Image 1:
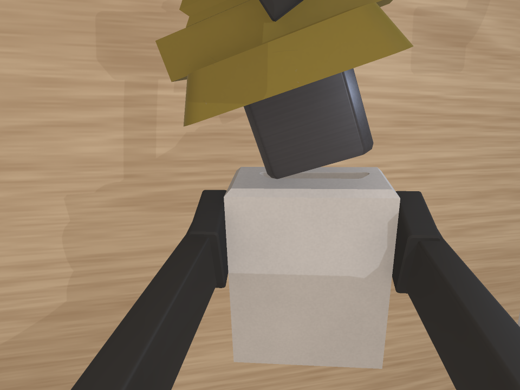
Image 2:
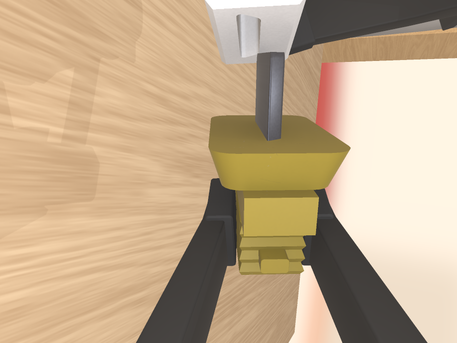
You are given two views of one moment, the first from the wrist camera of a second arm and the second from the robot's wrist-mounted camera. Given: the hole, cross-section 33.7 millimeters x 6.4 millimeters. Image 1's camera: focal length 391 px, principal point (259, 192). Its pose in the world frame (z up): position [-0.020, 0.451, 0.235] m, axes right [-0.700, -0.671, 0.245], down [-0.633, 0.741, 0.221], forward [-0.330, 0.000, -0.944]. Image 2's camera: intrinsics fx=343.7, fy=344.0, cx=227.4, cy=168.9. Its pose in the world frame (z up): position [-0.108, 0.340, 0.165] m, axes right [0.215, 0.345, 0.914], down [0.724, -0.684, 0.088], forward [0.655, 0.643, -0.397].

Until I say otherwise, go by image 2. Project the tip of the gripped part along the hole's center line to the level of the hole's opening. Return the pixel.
(269, 36)
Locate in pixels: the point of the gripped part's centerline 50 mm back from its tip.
(264, 206)
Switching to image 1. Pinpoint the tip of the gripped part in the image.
(319, 165)
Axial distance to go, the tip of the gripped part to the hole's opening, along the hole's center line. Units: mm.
4.9 mm
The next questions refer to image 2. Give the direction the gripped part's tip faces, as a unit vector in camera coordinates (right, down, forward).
[0.00, -0.95, -0.31]
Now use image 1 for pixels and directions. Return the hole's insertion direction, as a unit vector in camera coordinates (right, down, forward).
[0.02, 0.94, 0.34]
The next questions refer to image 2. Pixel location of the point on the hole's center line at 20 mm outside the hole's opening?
(250, 104)
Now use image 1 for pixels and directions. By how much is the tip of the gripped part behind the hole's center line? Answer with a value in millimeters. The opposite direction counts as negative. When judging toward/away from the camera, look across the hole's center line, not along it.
-6.0
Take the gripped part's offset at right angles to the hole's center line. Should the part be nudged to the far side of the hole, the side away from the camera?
Yes
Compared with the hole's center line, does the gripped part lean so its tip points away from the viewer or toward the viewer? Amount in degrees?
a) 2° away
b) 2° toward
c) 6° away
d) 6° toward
b
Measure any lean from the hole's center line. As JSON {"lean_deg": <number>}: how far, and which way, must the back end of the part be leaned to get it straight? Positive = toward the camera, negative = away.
{"lean_deg": 2}
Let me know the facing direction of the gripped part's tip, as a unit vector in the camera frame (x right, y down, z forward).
[0.33, 0.91, 0.26]
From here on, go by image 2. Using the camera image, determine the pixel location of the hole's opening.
(249, 39)
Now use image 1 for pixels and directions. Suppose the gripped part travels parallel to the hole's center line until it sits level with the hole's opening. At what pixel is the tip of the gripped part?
(319, 181)
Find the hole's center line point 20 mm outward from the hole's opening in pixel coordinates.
(315, 108)
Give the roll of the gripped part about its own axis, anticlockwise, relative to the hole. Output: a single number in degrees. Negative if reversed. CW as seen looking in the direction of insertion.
-6
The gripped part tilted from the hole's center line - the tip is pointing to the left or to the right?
Right
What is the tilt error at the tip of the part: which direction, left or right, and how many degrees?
Right, 18°
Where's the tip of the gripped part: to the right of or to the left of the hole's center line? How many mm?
Right, 1.5 mm
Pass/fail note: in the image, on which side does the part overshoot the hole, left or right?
Right
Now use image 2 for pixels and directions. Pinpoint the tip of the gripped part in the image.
(270, 52)
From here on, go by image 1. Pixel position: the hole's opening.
(314, 175)
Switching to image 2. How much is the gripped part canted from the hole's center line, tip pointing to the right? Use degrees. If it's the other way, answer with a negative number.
3
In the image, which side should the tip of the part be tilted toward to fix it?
Left
